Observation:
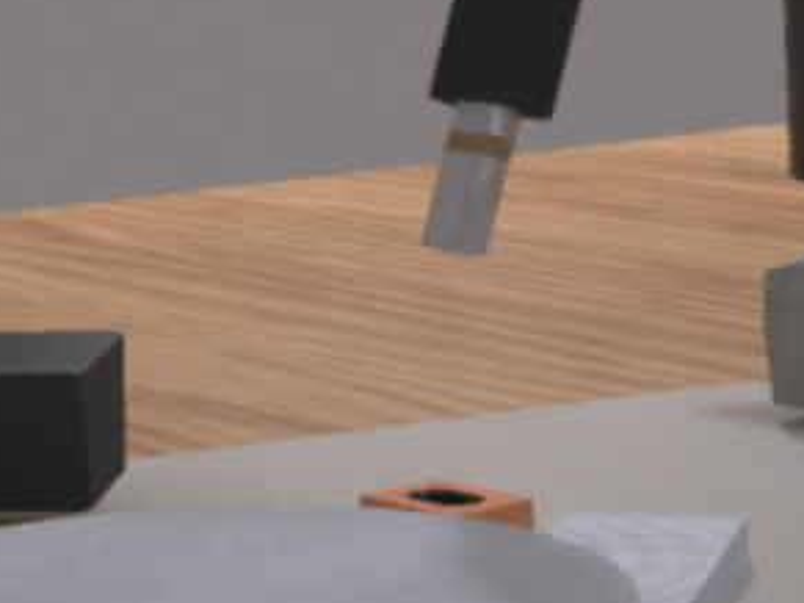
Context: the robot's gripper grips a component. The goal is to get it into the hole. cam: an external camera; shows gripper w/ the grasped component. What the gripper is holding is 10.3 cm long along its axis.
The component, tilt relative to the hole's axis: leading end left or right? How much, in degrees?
16.4 degrees left

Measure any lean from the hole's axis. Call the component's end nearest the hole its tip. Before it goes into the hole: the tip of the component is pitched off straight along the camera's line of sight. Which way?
Toward the lens

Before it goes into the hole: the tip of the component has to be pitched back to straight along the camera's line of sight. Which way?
Away from the lens
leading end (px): (452, 250)
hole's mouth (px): (445, 497)
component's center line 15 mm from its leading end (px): (488, 110)
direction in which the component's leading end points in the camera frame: [-0.26, 0.96, -0.12]
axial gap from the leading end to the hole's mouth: 25.2 mm
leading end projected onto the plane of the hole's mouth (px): (462, 493)
